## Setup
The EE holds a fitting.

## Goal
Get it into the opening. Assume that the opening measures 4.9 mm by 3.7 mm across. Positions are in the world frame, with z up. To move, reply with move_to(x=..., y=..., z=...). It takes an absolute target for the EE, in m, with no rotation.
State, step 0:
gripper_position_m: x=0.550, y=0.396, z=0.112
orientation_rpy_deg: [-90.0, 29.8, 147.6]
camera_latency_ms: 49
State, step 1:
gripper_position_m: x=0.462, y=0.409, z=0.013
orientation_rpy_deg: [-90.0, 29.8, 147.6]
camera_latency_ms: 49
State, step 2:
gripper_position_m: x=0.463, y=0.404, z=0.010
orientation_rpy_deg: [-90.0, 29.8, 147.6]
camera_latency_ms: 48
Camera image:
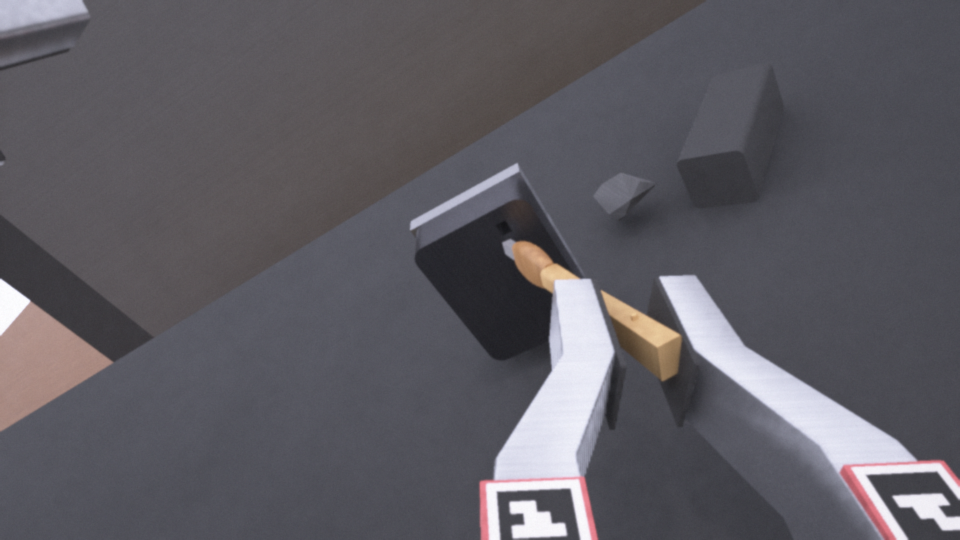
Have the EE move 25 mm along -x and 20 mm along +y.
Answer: move_to(x=0.438, y=0.424, z=0.010)
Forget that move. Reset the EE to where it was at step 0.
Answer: move_to(x=0.550, y=0.396, z=0.112)
